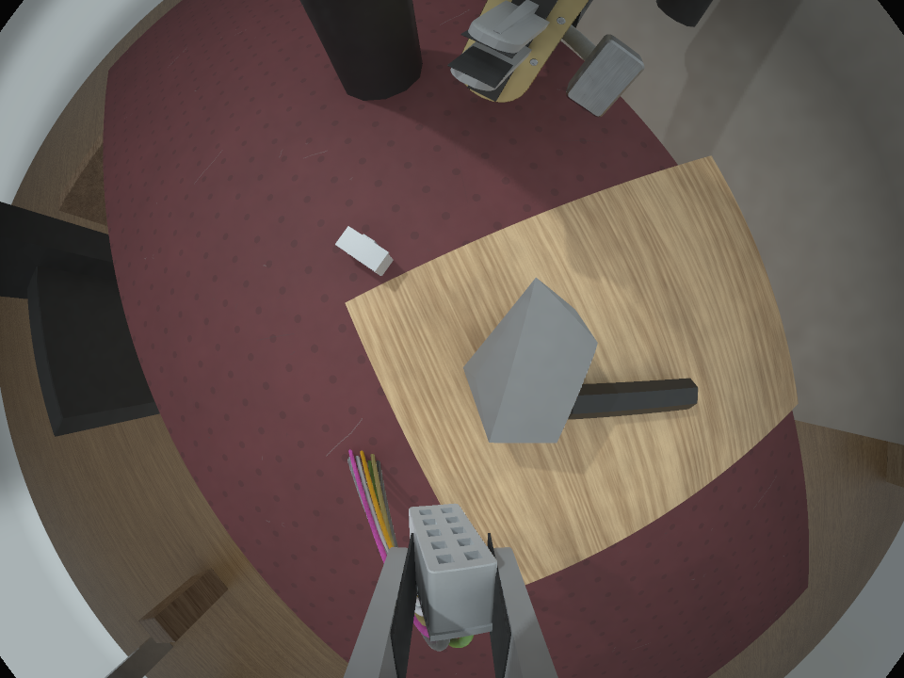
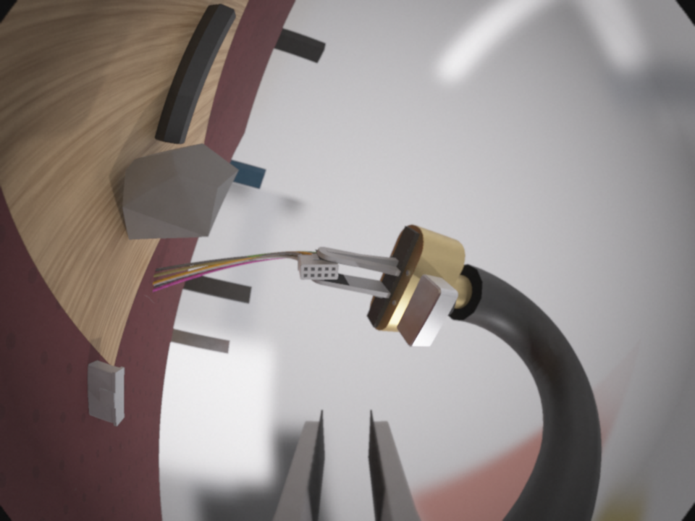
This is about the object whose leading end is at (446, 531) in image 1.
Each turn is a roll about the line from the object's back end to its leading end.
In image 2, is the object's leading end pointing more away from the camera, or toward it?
Toward
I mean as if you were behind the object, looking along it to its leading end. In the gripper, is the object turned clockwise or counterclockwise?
Clockwise
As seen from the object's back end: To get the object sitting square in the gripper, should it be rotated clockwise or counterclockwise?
Counterclockwise
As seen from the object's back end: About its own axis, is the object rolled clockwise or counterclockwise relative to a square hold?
Clockwise
